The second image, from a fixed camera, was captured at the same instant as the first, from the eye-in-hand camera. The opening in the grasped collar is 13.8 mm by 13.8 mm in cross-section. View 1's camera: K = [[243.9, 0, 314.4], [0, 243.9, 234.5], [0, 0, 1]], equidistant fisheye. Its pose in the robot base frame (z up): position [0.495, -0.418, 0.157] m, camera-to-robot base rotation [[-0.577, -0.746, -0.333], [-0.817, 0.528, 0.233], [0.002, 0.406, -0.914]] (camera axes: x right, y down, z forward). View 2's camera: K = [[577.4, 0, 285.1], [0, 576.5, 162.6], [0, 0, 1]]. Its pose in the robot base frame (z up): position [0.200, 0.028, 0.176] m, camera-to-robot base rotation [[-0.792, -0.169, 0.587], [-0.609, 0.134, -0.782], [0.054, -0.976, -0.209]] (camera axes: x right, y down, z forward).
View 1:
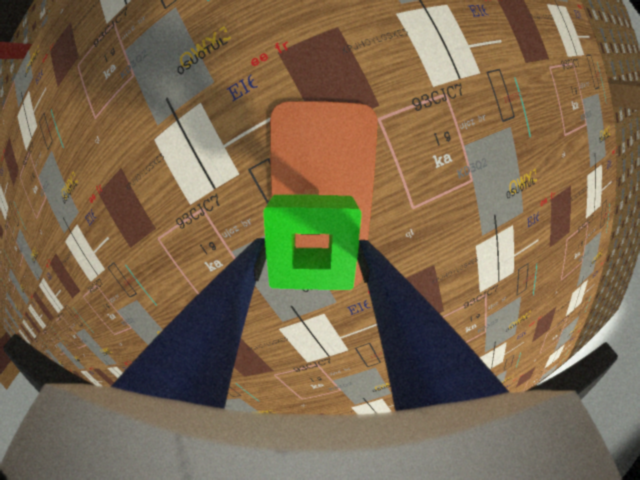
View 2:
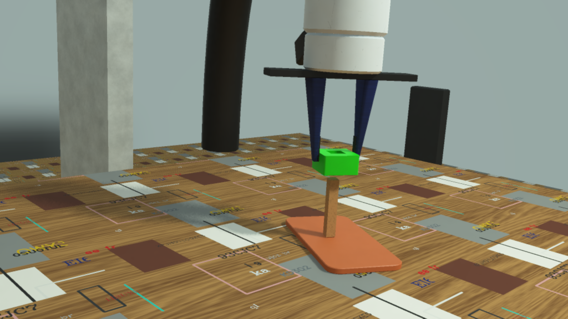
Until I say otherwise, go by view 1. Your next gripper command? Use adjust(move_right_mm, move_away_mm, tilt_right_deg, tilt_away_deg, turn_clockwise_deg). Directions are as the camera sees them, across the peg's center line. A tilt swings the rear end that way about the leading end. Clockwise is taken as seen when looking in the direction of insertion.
adjust(-0.8, 0.0, 0, 0, 0)
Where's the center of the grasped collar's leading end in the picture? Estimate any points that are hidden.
(312, 232)
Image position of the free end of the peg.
(310, 226)
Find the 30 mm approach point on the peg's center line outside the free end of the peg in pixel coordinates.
(309, 261)
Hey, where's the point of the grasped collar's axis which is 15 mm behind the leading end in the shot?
(311, 249)
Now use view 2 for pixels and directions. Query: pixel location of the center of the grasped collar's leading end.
(334, 171)
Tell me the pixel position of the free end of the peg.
(333, 178)
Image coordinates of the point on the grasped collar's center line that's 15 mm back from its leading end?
(335, 154)
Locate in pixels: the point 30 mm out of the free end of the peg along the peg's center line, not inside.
(335, 144)
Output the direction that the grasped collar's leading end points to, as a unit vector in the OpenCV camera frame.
[-0.05, 0.98, 0.21]
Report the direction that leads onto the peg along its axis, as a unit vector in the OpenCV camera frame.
[-0.05, 0.98, 0.21]
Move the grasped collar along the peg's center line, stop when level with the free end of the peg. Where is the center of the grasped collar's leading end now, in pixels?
(334, 178)
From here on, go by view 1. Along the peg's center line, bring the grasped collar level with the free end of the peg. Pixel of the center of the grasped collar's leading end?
(312, 226)
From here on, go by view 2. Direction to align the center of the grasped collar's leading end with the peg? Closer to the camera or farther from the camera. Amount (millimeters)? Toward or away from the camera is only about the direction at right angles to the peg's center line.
Closer, 0.3 mm
